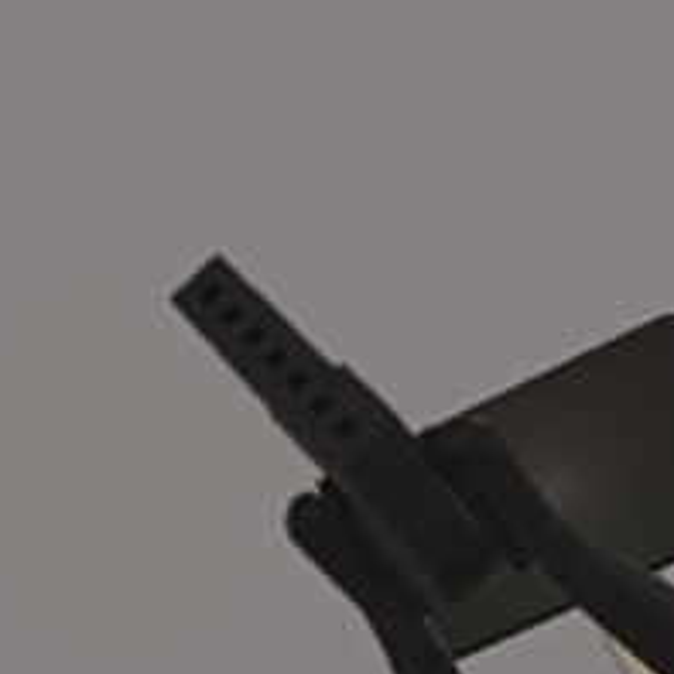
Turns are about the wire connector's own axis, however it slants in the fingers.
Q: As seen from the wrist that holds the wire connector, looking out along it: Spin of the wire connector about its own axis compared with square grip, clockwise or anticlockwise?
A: Clockwise
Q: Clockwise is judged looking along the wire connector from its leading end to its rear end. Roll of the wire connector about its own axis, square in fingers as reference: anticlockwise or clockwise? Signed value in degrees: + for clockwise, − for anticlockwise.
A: -21
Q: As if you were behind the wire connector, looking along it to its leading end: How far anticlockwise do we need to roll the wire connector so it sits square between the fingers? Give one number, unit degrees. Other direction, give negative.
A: 21
